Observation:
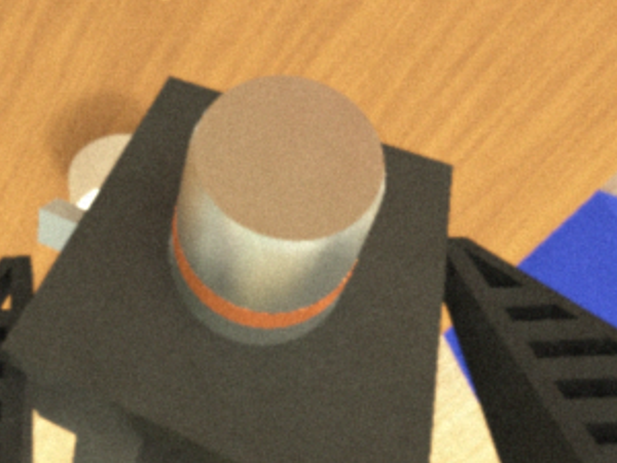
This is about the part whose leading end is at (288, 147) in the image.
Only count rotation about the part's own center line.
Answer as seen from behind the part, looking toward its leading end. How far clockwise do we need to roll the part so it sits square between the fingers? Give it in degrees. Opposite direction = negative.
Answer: 26
